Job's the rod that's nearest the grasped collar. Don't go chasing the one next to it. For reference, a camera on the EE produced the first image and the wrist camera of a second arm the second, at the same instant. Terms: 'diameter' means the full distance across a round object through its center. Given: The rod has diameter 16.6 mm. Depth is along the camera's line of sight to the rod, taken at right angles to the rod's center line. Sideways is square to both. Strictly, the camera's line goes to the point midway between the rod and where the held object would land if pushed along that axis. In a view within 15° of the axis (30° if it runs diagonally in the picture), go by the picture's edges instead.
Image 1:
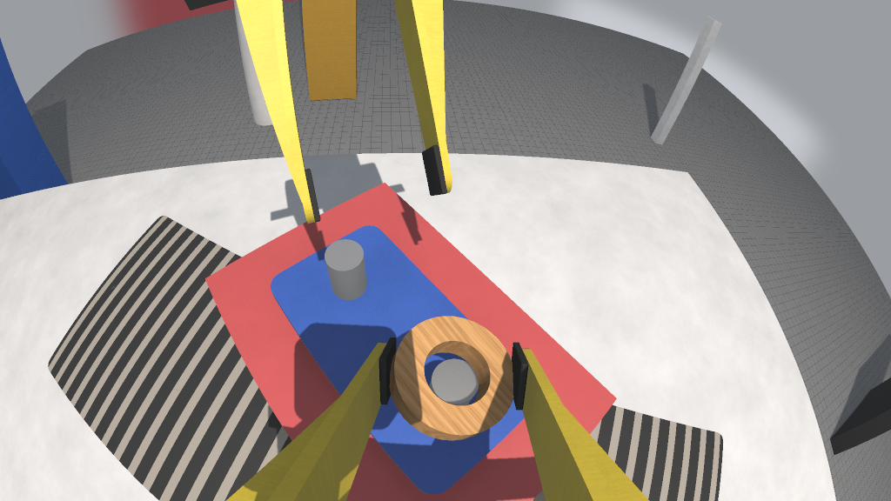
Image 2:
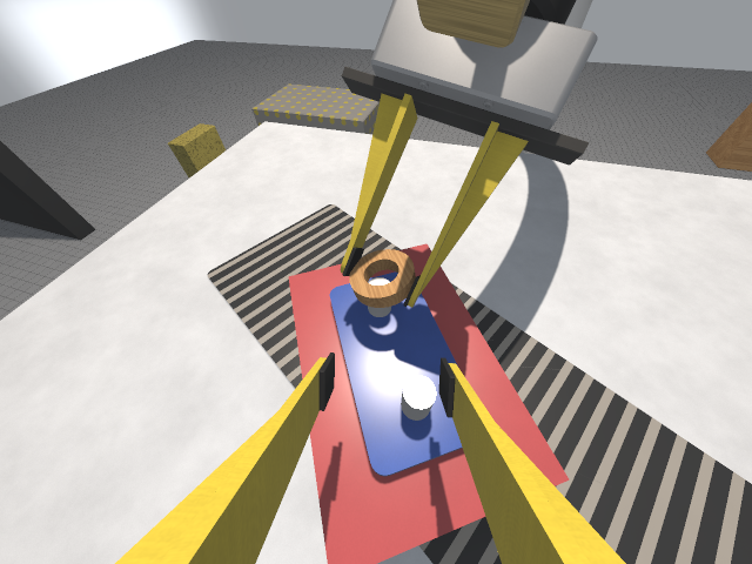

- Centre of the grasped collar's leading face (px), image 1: (448, 382)
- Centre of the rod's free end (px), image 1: (455, 380)
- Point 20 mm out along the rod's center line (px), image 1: (465, 360)
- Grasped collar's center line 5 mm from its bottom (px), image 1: (453, 377)
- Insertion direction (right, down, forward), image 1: [-0.12, 0.62, 0.78]
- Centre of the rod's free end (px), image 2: (378, 287)
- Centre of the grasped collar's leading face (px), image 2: (384, 282)
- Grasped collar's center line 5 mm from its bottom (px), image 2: (382, 277)
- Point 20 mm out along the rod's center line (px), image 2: (377, 266)
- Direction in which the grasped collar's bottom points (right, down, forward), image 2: [0.21, 0.65, 0.73]
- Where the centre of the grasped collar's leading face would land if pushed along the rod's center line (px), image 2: (384, 286)
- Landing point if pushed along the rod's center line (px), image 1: (446, 385)

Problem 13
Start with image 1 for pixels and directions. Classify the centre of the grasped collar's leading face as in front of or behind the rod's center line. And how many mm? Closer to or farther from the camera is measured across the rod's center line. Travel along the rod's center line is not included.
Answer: In front, 3.0 mm

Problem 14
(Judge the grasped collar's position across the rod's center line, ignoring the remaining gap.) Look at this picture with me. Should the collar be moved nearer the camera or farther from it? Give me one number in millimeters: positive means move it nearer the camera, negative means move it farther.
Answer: -3.0 mm

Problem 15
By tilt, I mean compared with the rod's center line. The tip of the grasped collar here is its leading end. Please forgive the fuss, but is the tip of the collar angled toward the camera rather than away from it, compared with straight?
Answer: Yes

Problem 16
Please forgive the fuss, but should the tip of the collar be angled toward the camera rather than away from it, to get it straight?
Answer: No

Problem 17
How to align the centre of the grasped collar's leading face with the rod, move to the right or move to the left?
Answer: Right

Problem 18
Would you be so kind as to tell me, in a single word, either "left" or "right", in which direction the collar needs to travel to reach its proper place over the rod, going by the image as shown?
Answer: right

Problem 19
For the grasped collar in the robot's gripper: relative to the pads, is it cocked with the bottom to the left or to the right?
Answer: Left

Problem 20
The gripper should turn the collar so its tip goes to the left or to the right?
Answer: So the tip goes to the right.

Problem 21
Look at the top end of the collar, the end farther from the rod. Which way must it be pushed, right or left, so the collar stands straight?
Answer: Left
